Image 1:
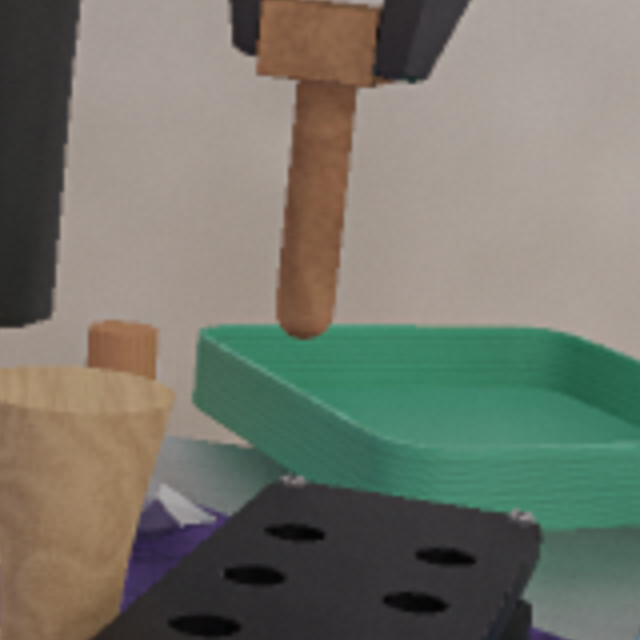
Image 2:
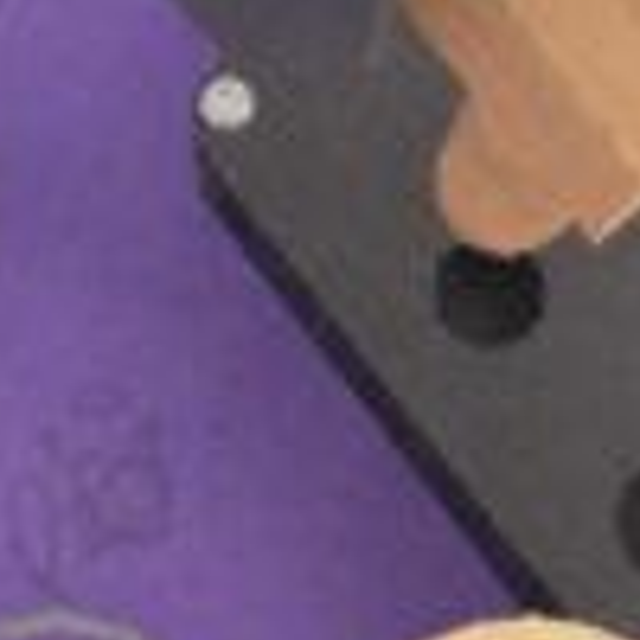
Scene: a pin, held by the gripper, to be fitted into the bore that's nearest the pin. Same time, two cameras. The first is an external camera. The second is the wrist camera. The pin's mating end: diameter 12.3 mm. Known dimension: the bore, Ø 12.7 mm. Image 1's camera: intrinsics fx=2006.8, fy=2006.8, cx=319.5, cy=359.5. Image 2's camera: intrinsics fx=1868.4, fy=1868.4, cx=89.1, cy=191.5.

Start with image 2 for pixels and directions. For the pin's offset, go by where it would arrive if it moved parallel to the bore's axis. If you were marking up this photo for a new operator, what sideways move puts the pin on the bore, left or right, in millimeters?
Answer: Right, 4.1 mm

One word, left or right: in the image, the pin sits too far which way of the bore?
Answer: left
